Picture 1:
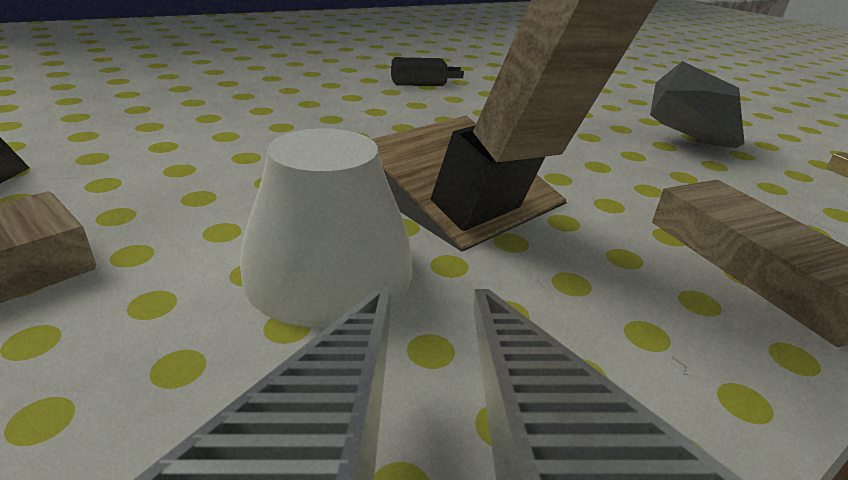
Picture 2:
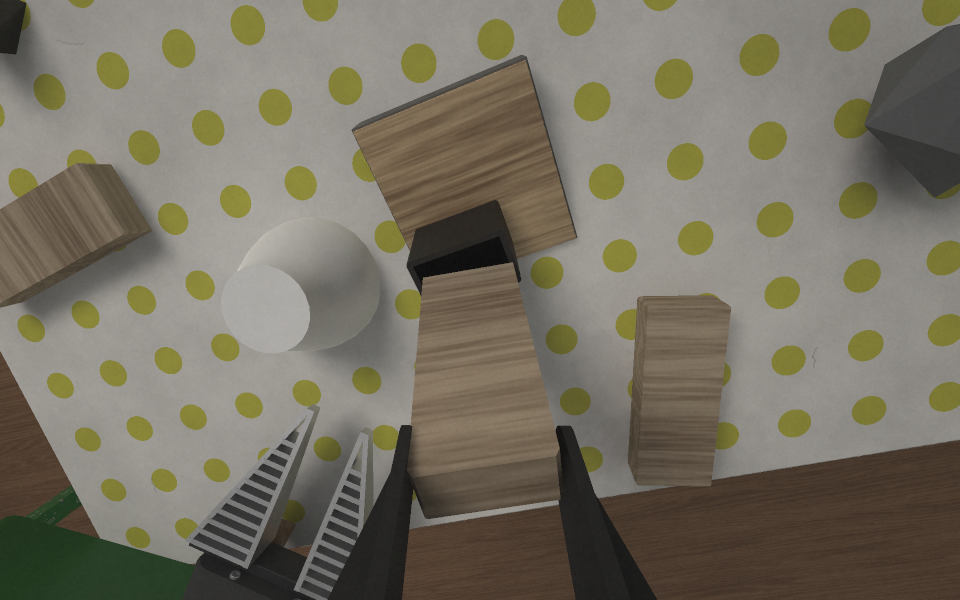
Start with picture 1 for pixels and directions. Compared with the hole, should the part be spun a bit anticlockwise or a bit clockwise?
anticlockwise

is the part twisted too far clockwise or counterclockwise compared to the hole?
clockwise

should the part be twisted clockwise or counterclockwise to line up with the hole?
counterclockwise

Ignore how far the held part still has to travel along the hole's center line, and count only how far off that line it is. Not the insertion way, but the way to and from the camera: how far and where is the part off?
3.6 mm too close to the camera

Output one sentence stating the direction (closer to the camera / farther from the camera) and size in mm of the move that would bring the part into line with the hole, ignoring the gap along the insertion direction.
Move it 3.6 mm farther from the camera.

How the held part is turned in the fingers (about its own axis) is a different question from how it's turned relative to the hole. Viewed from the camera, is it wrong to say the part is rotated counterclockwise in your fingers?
No

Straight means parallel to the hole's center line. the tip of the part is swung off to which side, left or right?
left

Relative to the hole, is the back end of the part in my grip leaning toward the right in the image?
Yes

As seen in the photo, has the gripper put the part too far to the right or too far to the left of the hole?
It has put it too far to the right.
